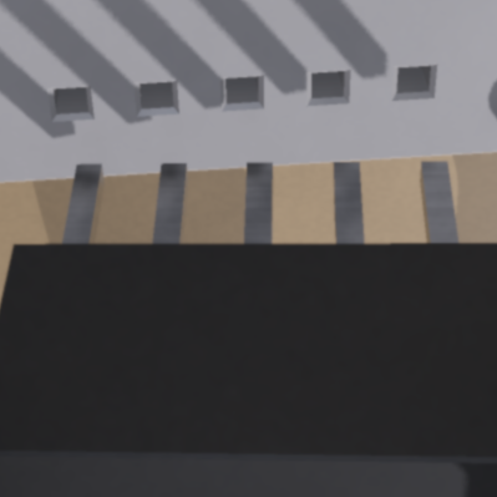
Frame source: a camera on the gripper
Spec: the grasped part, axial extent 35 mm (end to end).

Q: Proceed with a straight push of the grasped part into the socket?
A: Not yet. Tilt the grasped part's back end 5.7° right, pivoting on its leading end. Shift the grasped part 1 mm left and 6 mm toward the camera. Then push it straight in.
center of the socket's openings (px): (242, 93)
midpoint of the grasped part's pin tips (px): (260, 172)
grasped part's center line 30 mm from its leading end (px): (253, 434)
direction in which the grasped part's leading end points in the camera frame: [0.07, -0.64, 0.77]
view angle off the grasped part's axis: 41.8°
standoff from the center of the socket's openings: 4 mm
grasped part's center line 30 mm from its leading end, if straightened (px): (292, 433)
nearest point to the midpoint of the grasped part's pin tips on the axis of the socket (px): (245, 122)
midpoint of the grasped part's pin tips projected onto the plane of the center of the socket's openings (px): (256, 142)
